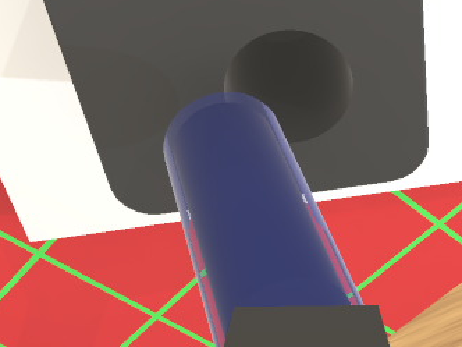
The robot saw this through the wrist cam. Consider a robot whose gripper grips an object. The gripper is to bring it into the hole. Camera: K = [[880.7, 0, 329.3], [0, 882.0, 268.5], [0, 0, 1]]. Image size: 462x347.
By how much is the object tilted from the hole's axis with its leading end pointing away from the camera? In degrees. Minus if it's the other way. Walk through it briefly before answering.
If it were straight, the object would be seen about 35° from end-on
It's seen about 33° from end-on
Its rear end leans 35 - 33 = 2° nearer to the camera, so its leading end points further from the camera
Answer: 2
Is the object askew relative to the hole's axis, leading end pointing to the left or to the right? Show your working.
Leading end at (222, 142)
30 mm back along its center line: (257, 239)
If it were straight, that would be at (221, 250)
The difference has a component of 36.7 px to the right
At about 6.29 px/mm, that's 36.7 / 6.29 = 5.8 mm
Its rear end leans asin(5.8 / 30) = 11° that way, so its leading end points to the left
Answer: Left
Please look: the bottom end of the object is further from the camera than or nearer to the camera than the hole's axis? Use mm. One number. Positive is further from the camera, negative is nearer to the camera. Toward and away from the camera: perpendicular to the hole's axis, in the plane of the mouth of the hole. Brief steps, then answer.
Leading end at (222, 142), hole at (288, 89)
Gap along the axis ≈ 10.7 mm
Pushed straight in, it lands at (222, 110)
Its miss has a component of 19.8 px further from the camera
Scale that way ≈ 4.5 px/mm
Offset = 19.8 / 4.5 = 4.4 mm
Answer: 4.4
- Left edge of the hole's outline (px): (224, 91)
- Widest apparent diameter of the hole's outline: 129 px
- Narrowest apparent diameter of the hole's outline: 112 px
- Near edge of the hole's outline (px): (288, 30)
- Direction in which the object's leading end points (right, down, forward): [-0.28, -0.62, 0.73]
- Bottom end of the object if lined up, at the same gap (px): (291, 120)
